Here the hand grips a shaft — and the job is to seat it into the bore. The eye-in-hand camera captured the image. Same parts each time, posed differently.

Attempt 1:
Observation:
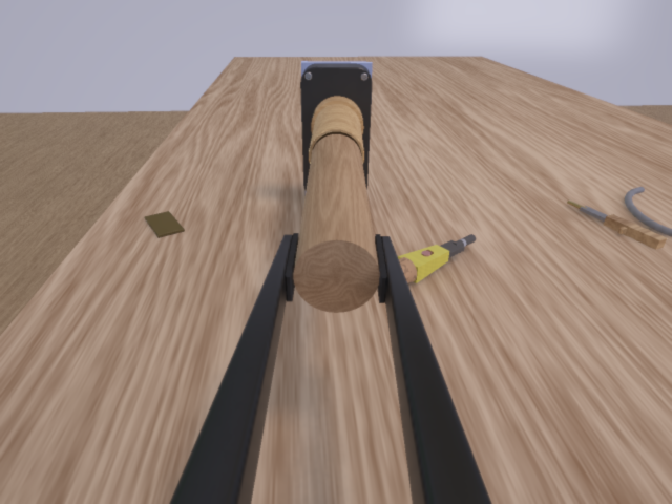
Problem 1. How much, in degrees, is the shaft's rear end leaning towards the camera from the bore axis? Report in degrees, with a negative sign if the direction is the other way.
+1
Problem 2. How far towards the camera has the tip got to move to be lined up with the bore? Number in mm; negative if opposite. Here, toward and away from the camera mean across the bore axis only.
0.0
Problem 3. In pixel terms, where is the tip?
(336, 159)
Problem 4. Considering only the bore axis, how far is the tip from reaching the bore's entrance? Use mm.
4.1 mm

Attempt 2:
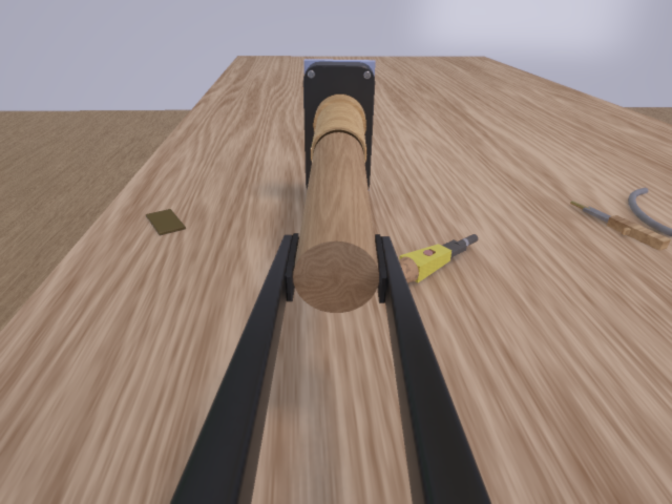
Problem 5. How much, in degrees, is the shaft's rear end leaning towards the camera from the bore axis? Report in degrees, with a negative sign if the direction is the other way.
0
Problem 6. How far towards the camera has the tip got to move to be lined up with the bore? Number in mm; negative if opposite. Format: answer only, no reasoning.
+0.2
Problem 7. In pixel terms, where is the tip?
(338, 157)
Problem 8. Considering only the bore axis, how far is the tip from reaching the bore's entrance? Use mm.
3.6 mm

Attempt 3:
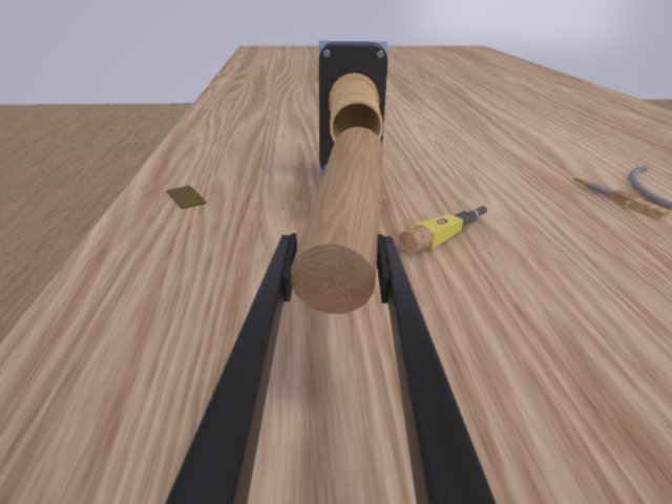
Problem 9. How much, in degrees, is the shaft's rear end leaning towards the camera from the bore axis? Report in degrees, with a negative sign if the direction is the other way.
-1
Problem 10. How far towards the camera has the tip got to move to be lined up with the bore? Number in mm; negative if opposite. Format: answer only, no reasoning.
+6.1
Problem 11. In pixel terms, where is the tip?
(358, 152)
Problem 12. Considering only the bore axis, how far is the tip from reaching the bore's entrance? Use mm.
24.3 mm
